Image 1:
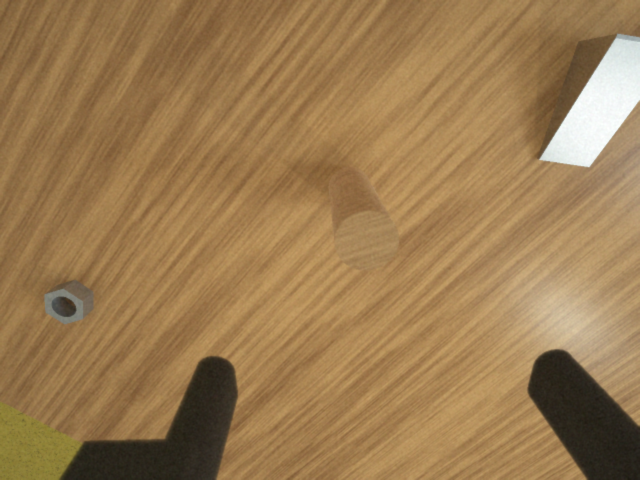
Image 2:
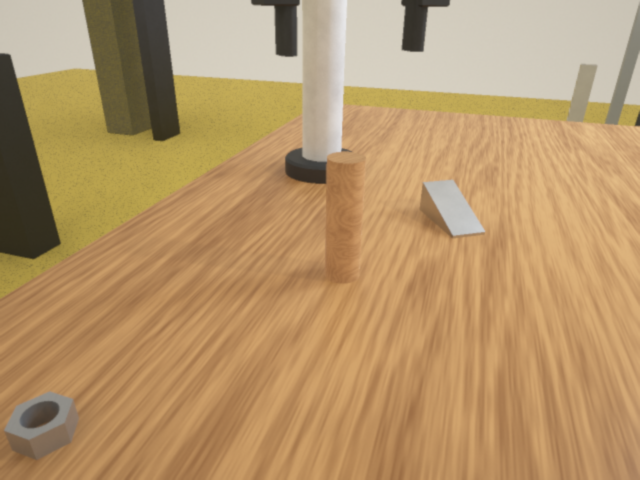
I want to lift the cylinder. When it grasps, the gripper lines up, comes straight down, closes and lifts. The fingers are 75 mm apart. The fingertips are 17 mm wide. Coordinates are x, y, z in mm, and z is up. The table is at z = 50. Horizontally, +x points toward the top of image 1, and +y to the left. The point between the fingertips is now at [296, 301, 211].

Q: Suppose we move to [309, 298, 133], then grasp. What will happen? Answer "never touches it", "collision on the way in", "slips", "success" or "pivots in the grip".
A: success
